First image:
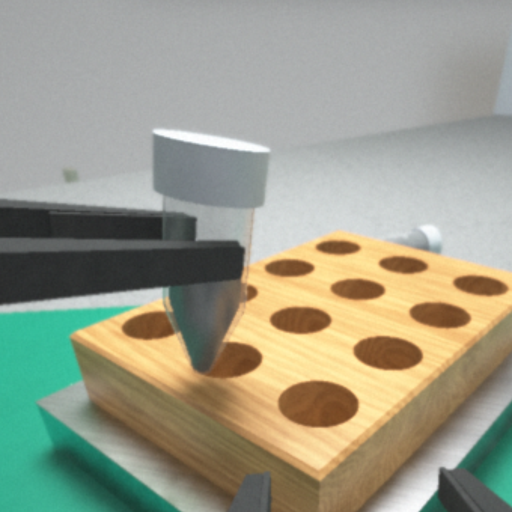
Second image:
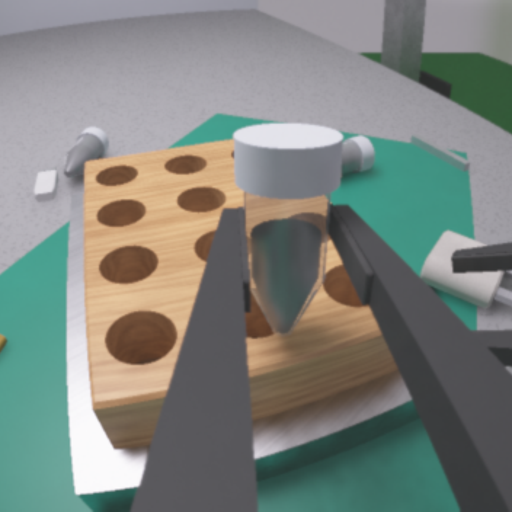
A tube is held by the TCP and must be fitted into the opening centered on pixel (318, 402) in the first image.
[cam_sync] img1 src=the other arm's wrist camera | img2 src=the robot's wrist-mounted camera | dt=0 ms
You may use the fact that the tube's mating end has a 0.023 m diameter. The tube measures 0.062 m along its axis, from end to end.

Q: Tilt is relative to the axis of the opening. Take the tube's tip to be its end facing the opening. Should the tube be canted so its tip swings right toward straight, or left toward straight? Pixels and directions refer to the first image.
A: Right

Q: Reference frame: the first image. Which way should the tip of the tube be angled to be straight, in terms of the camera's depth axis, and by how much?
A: Away from the camera, 4°

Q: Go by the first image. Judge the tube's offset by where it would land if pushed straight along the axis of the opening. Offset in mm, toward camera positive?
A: -14.5 mm

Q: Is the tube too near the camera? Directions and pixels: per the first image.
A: No

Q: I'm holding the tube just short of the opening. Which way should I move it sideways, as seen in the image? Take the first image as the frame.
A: Right.
